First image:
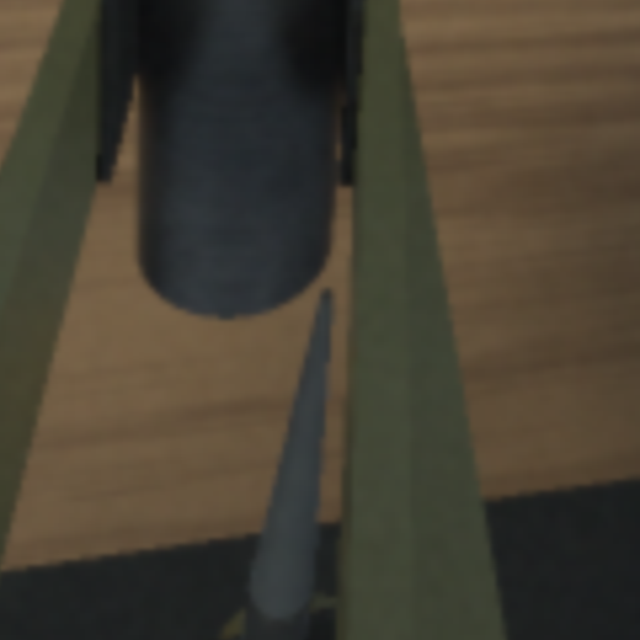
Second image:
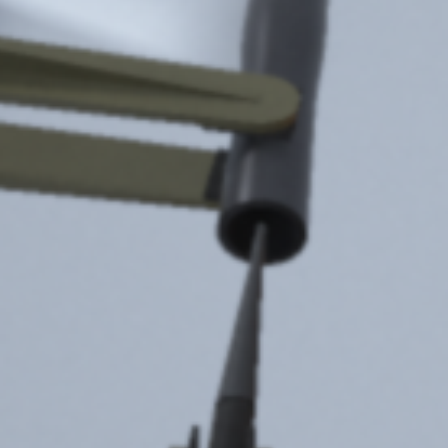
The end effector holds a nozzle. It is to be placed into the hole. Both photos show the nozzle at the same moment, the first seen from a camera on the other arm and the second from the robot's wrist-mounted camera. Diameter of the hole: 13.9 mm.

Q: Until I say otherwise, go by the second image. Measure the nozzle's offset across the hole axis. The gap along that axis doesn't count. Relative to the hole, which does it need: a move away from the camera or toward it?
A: away
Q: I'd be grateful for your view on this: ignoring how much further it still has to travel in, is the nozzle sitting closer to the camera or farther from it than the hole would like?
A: closer
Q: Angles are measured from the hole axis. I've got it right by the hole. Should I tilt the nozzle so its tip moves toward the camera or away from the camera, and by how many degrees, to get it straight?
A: Tip away from the camera, 4°
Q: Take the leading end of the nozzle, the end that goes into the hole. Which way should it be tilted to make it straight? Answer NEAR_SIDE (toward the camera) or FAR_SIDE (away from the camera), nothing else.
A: FAR_SIDE
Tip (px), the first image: [327, 294]
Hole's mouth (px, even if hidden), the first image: [235, 236]
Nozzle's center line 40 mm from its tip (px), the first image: [278, 604]
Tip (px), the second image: [262, 227]
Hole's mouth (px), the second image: [262, 233]
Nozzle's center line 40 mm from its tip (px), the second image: [233, 422]
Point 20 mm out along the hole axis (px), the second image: [253, 312]
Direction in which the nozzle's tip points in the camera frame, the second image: [0.00, -0.70, 0.71]
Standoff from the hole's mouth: 7.2 mm
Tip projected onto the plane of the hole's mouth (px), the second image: [265, 200]
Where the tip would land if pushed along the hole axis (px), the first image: [331, 234]
